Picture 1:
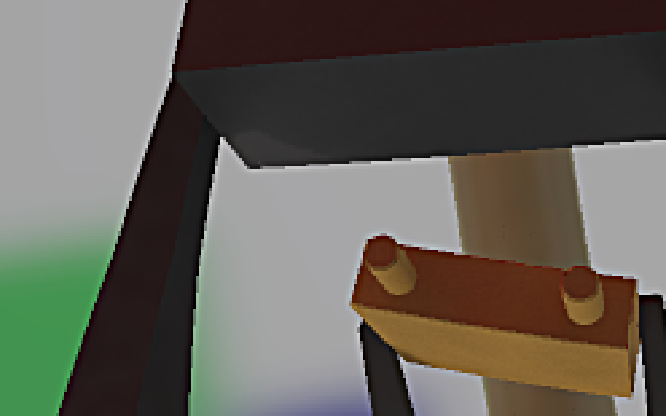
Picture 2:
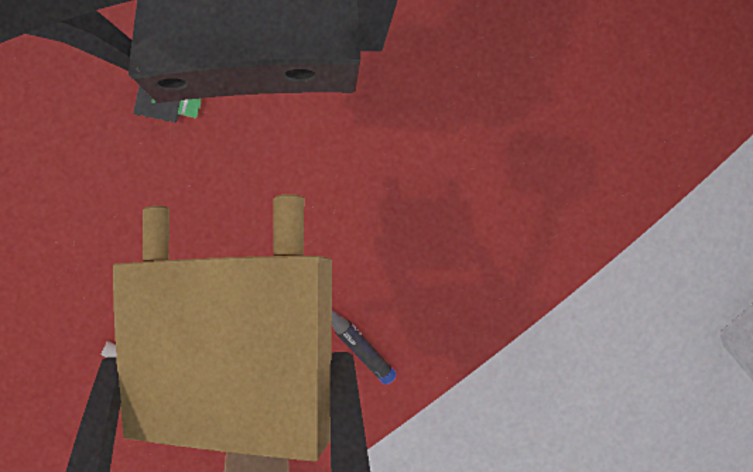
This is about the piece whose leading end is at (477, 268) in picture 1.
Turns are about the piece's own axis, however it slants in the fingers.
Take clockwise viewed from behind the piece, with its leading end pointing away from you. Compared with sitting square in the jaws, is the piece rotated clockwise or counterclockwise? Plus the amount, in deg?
13° counterclockwise

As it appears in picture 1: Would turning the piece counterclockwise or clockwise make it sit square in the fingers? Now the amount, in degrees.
13° counterclockwise
